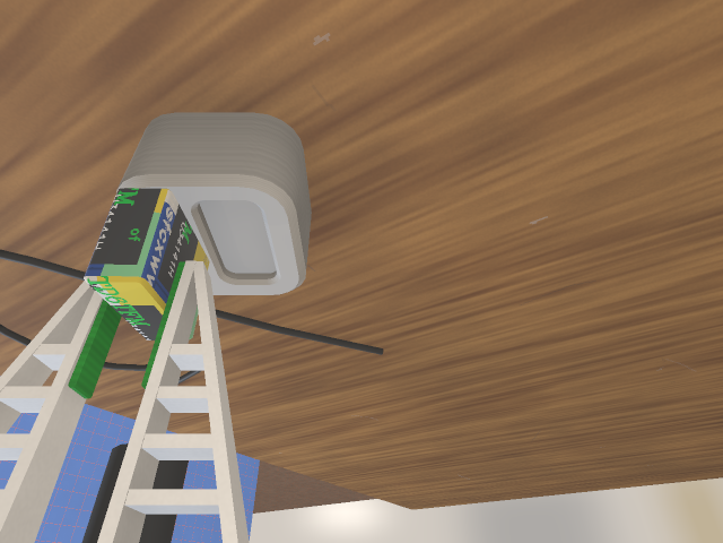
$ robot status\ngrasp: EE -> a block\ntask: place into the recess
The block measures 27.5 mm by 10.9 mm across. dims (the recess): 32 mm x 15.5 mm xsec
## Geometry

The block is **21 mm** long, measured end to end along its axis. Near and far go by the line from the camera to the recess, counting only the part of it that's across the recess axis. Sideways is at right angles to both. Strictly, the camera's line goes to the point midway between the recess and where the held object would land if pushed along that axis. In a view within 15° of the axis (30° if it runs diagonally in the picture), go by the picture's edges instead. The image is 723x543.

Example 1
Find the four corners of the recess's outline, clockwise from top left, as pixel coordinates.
[192, 203], [257, 203], [278, 282], [225, 282]
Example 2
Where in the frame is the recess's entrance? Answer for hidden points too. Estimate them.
[239, 247]
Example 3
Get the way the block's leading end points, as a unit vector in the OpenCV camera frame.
[0.01, -0.85, 0.52]
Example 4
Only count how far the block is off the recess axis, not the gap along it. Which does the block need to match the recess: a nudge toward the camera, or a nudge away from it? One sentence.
It needs a nudge away from the camera.
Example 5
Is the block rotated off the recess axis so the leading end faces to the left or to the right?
Left
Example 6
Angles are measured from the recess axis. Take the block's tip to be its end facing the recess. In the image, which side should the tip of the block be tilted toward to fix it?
Right
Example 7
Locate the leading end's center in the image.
[169, 227]
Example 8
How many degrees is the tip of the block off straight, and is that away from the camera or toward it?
5°, toward the camera
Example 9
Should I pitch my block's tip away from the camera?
Yes.
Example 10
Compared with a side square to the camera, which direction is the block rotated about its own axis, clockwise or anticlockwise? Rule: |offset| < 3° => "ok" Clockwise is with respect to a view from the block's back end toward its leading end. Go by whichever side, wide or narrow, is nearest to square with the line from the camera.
Anticlockwise
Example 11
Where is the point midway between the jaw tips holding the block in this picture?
[157, 269]
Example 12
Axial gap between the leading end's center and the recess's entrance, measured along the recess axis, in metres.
0.009 m
